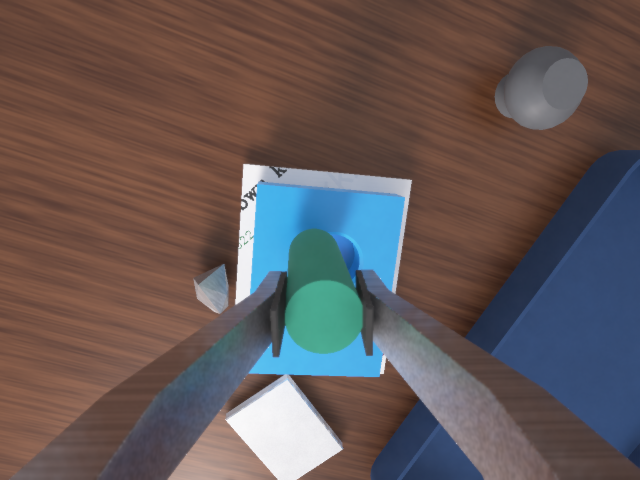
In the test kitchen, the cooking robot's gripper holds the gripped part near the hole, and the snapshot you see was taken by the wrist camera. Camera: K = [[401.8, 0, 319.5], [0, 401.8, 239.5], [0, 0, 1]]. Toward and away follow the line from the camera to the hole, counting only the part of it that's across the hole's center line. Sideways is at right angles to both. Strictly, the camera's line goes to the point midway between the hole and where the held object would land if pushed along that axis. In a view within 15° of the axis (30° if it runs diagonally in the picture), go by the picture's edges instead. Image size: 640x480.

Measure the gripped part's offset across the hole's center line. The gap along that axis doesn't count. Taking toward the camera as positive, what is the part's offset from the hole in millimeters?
10 mm
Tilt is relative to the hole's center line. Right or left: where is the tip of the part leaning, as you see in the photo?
right
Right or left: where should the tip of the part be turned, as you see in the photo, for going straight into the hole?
left
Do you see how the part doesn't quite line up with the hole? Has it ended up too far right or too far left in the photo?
It's ended up too far left.
